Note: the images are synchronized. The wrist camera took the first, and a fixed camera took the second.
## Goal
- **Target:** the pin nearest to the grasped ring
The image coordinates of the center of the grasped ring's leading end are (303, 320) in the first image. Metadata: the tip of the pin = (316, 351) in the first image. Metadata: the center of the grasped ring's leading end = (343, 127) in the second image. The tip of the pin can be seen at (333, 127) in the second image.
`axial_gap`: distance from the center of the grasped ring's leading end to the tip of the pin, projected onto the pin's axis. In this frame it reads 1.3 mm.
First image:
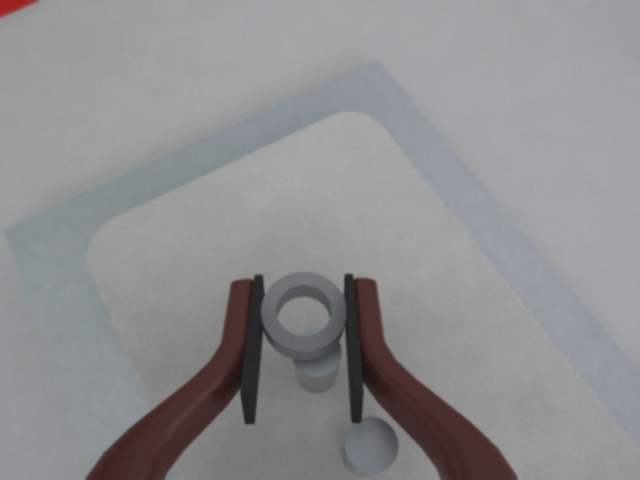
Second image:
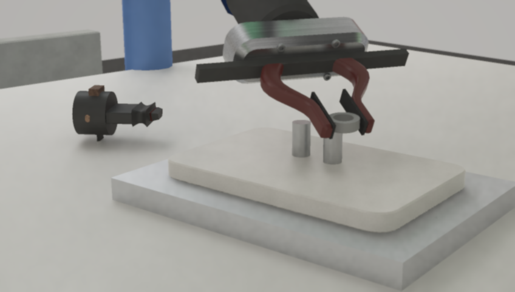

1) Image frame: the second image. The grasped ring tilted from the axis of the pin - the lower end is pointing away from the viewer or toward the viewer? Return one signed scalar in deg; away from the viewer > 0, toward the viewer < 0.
6
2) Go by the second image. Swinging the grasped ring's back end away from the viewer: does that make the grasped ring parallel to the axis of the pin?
Yes
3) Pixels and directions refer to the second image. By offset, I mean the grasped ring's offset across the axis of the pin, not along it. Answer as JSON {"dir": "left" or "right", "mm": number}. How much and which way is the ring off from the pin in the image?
{"dir": "right", "mm": 5.2}
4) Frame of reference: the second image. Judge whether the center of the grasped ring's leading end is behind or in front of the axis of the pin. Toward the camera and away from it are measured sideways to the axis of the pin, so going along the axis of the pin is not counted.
In front
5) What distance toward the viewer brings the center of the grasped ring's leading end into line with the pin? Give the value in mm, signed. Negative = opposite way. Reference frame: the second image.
-4.3
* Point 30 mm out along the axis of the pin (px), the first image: (316, 304)
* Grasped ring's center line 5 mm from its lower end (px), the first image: (304, 311)
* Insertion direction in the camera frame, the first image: [0.00, 0.43, 0.90]
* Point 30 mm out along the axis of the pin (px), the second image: (334, 72)
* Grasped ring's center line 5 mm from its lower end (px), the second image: (343, 118)
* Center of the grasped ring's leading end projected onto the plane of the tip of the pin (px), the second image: (343, 130)
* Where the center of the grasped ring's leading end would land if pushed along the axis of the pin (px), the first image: (303, 322)
